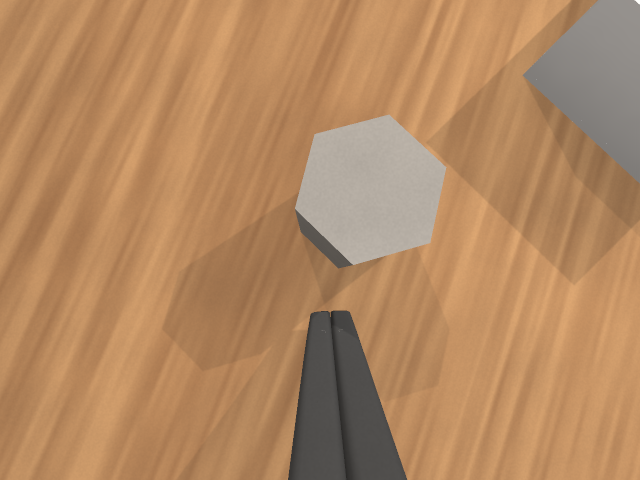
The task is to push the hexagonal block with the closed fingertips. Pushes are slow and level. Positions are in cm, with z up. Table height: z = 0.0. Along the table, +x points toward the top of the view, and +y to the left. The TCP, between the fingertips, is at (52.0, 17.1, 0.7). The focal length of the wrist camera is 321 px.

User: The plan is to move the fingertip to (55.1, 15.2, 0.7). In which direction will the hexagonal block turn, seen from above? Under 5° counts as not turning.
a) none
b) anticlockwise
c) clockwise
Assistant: b
